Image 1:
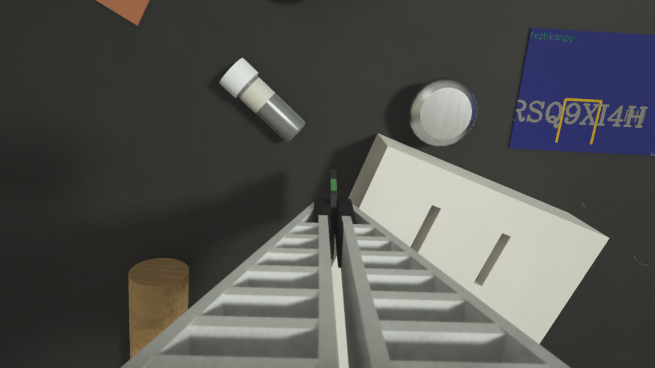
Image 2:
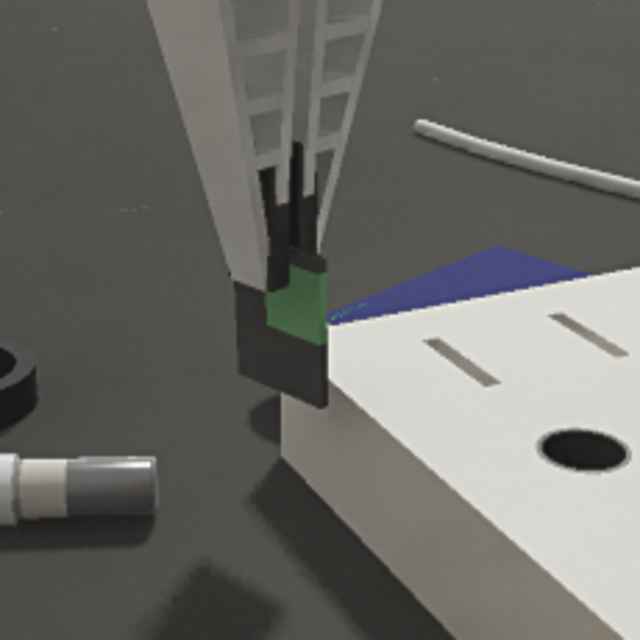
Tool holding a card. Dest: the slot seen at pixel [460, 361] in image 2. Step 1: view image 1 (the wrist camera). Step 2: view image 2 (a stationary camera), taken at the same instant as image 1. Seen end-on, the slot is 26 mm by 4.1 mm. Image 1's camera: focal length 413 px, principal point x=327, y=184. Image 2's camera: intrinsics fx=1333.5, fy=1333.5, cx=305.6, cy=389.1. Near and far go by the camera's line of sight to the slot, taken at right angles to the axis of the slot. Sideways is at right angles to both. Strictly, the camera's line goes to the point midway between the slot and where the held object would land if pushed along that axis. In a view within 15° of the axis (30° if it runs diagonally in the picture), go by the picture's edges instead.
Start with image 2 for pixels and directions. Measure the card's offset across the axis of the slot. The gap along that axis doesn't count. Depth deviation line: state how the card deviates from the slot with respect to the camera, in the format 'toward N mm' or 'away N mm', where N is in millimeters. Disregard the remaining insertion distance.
toward 19.9 mm
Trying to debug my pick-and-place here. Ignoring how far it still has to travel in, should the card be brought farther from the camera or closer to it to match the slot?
Farther
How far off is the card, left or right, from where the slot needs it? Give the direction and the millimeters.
37.3 mm left
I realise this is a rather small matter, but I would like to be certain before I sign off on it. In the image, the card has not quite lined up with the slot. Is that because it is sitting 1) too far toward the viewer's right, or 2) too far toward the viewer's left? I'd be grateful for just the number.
2
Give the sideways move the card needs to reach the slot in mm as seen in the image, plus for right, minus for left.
+37.3 mm
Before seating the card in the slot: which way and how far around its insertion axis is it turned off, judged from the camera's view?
counterclockwise 20°
